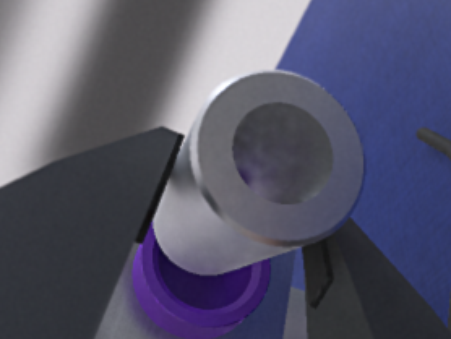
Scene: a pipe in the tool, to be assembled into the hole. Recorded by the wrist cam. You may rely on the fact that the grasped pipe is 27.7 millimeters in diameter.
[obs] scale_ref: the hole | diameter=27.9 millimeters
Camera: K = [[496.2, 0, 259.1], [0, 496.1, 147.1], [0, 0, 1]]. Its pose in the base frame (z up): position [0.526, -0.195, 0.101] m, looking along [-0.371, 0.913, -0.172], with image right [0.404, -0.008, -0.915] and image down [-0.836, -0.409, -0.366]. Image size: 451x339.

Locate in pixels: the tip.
(209, 218)
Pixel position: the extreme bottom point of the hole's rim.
(205, 307)
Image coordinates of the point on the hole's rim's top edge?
(211, 214)
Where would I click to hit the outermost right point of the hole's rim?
(254, 265)
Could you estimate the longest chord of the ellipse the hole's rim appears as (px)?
98 px
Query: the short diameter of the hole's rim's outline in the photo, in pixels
89 px
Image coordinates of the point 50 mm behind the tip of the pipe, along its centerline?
(272, 162)
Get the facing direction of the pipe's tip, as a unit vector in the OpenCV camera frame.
[-0.29, 0.31, 0.91]
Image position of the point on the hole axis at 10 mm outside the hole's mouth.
(219, 243)
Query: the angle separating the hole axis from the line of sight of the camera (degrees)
28 degrees
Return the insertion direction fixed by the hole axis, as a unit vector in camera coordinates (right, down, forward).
[-0.36, 0.55, 0.75]
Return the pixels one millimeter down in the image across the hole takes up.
3.3
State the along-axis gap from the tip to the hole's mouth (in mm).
21 mm
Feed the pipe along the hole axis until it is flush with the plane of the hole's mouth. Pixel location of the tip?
(187, 251)
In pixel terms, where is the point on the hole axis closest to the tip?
(232, 225)
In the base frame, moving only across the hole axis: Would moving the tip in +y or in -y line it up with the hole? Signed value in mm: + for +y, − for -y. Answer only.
0
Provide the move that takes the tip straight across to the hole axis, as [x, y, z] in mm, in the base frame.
[0.1, 0.2, -6.2]
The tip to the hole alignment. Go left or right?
right
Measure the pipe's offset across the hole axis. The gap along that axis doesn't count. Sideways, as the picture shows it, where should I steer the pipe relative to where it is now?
Further right
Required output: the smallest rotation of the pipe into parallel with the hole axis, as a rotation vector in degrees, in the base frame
[0, 0, 17]
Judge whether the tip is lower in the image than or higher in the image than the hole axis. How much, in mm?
higher, 1 mm
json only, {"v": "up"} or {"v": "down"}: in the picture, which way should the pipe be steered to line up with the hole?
{"v": "down"}
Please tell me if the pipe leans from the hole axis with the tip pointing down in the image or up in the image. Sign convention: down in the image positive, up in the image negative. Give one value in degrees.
-17
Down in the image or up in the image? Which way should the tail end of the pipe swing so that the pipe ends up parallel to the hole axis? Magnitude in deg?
up, 17 degrees
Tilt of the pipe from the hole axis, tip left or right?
right
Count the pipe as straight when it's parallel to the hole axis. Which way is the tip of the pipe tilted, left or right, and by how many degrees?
Right, 3 degrees
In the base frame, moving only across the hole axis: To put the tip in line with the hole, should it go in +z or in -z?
-z
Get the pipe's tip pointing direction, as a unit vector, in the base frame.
[-0.71, 0.70, 0.00]
